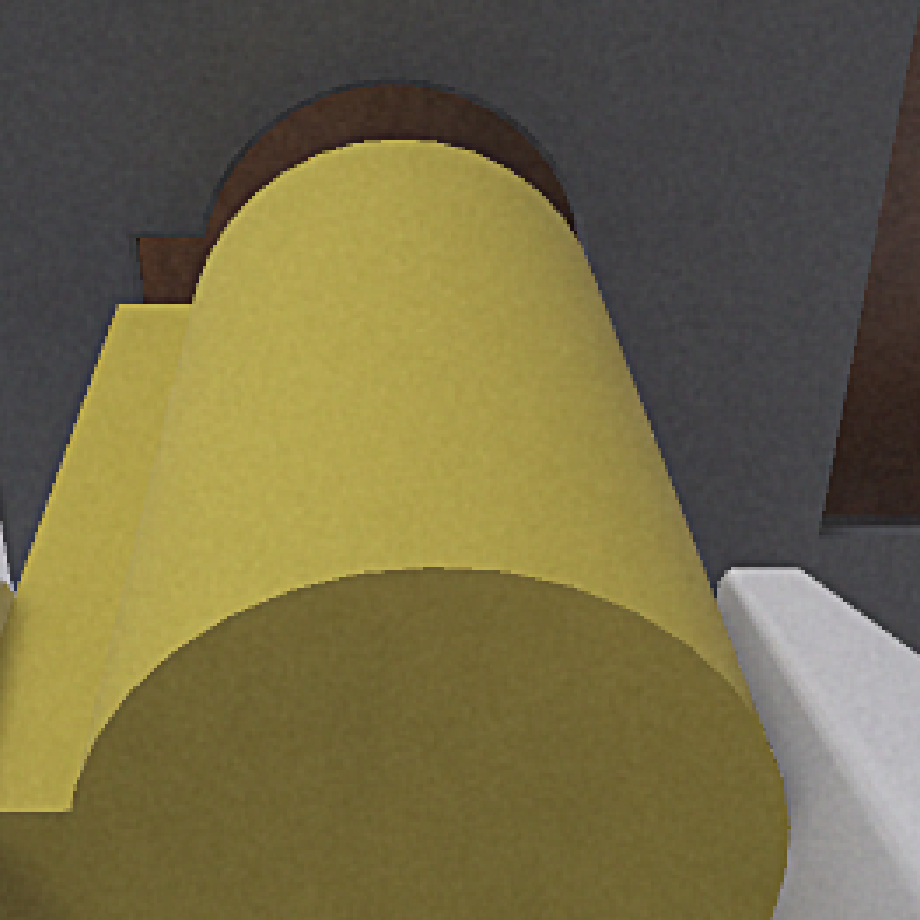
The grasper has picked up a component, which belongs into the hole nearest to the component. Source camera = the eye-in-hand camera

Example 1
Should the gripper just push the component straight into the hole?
Yes. It's lined up and straight, so push it straight in.
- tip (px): (396, 353)
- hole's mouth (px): (391, 289)
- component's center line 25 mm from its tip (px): (403, 476)
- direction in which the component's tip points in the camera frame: [0.00, -0.59, 0.81]
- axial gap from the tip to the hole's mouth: 17 mm
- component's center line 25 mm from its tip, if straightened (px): (403, 475)
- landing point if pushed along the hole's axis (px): (392, 290)
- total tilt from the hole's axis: 0°
